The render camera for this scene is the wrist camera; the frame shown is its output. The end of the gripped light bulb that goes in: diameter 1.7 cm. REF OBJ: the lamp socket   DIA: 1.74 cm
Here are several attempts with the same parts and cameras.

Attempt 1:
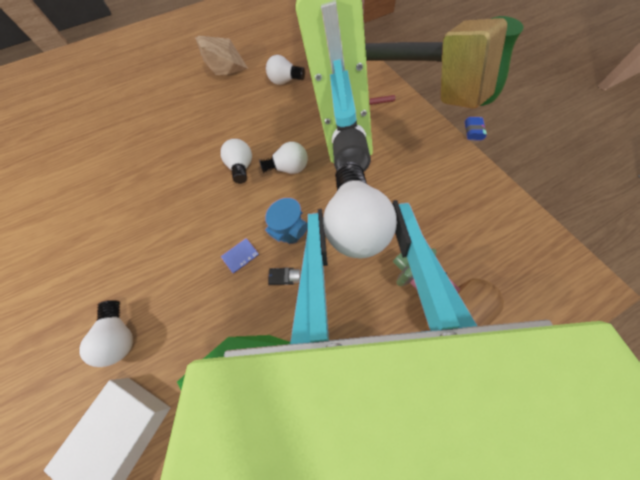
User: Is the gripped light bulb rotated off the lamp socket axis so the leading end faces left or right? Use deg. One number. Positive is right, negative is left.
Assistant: -2

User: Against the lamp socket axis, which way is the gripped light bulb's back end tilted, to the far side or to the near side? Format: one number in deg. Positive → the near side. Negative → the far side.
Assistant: -1

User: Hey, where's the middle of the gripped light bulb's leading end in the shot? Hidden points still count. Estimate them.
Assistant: (349, 173)

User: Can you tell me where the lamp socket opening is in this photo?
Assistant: (352, 161)

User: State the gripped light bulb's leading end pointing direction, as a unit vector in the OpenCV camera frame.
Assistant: [-0.07, -0.80, 0.60]

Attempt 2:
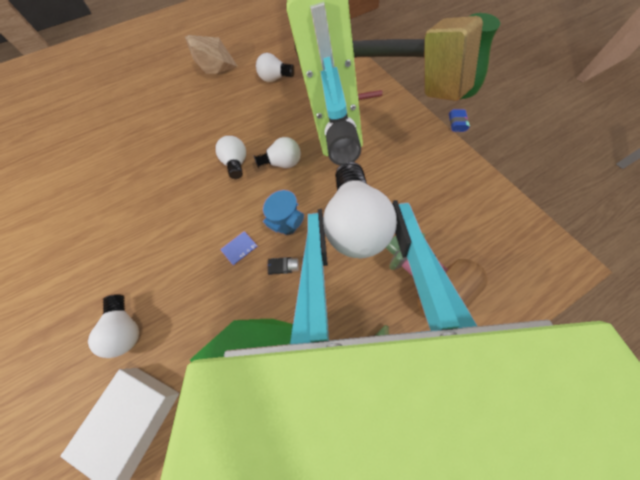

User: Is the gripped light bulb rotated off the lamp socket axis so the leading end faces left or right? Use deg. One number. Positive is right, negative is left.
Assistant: 0

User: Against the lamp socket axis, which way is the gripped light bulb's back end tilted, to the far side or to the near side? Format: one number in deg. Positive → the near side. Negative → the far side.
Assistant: 0

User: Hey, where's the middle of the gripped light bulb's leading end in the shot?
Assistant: (349, 173)

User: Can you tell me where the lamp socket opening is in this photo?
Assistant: (344, 151)

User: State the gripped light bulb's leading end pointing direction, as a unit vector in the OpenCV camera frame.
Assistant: [-0.07, -0.80, 0.60]

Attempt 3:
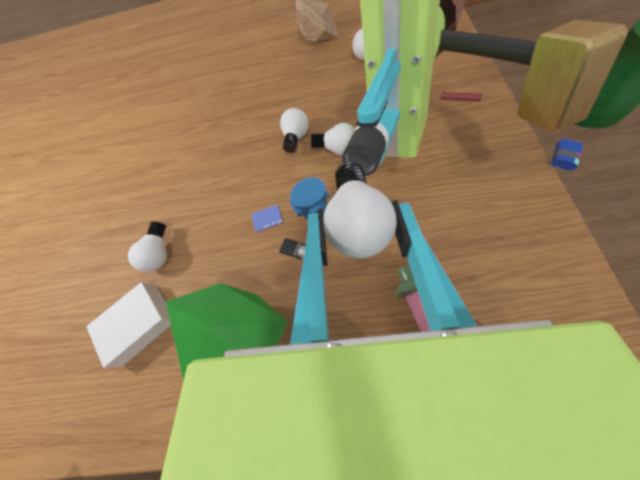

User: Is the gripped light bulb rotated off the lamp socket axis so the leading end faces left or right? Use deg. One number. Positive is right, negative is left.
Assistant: -23

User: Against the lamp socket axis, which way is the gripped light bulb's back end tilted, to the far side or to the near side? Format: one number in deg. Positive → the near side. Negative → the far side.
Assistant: 11

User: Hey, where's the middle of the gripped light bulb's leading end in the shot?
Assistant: (349, 173)

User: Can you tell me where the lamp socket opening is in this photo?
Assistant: (359, 161)

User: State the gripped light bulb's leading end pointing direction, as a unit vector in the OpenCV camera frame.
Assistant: [-0.07, -0.80, 0.60]

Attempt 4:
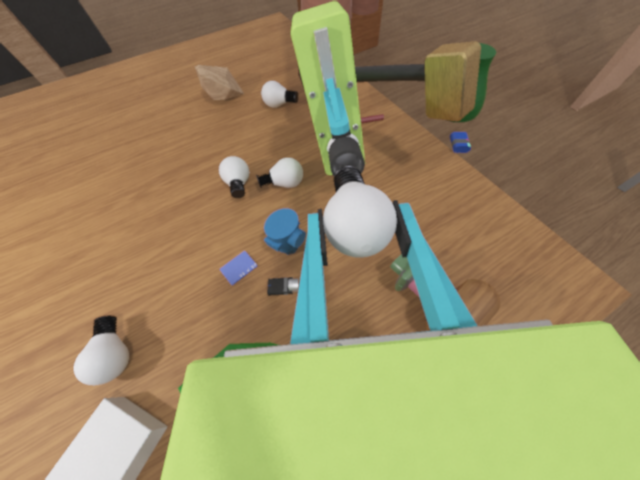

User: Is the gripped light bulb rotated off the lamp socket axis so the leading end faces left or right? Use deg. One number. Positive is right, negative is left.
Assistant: -2

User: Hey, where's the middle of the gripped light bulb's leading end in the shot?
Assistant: (347, 177)

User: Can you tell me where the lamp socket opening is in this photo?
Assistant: (347, 166)

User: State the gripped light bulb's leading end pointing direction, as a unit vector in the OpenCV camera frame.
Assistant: [-0.09, -0.74, 0.67]

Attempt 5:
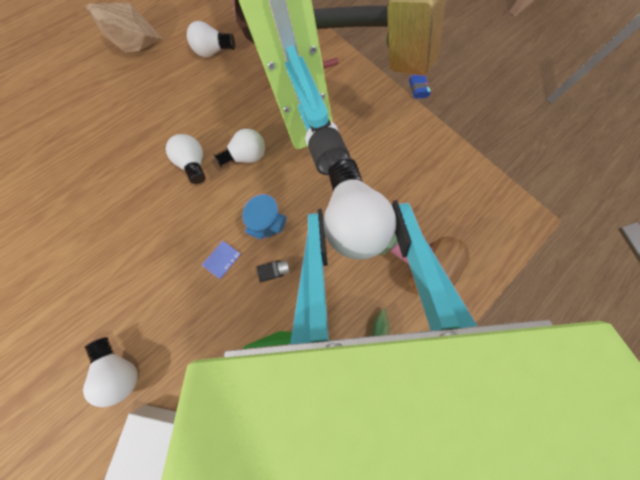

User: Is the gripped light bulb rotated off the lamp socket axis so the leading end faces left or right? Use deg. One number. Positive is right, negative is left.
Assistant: 6

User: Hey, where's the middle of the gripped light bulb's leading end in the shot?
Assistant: (342, 167)

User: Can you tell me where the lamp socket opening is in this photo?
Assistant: (333, 162)

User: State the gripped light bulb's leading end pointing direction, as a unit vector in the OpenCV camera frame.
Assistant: [-0.19, -0.87, 0.46]

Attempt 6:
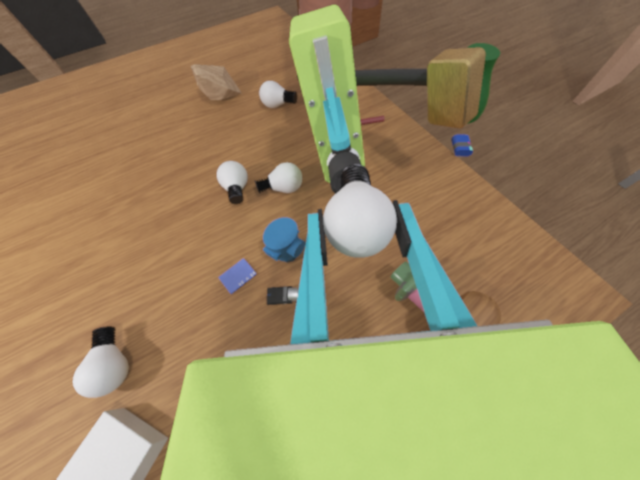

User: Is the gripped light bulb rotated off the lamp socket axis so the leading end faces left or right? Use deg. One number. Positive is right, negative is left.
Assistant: 5

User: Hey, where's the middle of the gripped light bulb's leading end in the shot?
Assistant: (354, 175)

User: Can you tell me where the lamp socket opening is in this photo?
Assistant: (348, 183)

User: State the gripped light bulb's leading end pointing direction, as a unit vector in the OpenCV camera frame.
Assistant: [0.03, -0.76, 0.65]

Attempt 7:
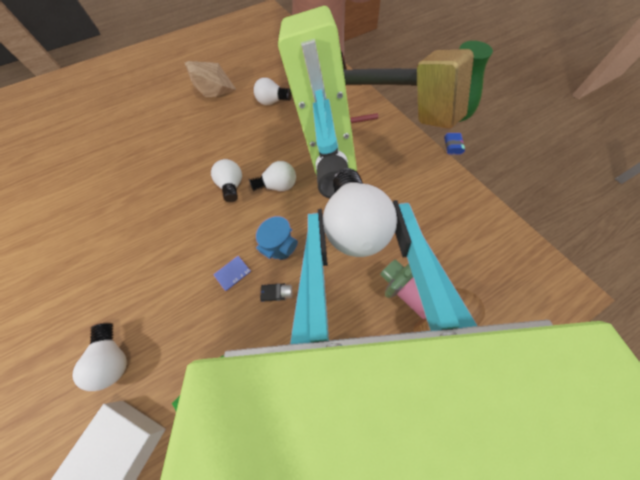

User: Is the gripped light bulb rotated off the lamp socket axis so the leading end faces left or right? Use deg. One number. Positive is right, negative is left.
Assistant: -3

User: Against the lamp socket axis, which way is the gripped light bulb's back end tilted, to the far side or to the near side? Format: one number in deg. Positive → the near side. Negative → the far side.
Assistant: 6

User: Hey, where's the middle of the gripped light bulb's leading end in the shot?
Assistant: (346, 180)

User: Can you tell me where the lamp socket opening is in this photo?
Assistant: (334, 185)

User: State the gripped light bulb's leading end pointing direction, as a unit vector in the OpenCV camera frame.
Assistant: [-0.10, -0.70, 0.71]

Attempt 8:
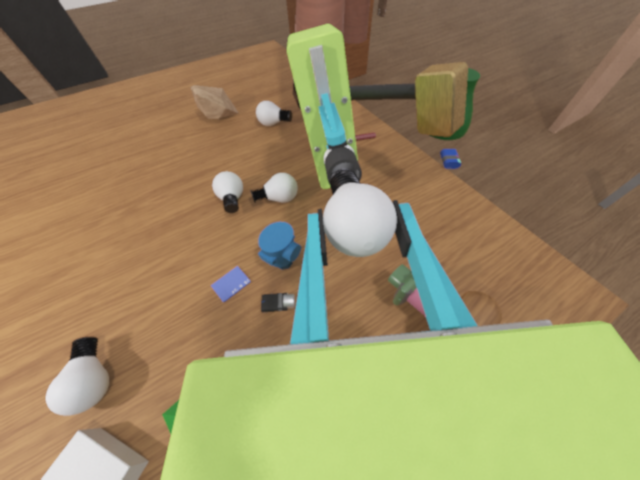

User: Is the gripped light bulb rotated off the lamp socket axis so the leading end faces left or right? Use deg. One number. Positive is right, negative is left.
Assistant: -3

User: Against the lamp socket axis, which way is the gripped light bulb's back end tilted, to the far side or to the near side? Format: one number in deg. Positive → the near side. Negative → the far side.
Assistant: -2

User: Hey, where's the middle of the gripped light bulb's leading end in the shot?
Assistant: (343, 180)

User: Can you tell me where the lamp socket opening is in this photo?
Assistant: (344, 176)

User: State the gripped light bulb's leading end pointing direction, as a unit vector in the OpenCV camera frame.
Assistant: [-0.15, -0.69, 0.71]
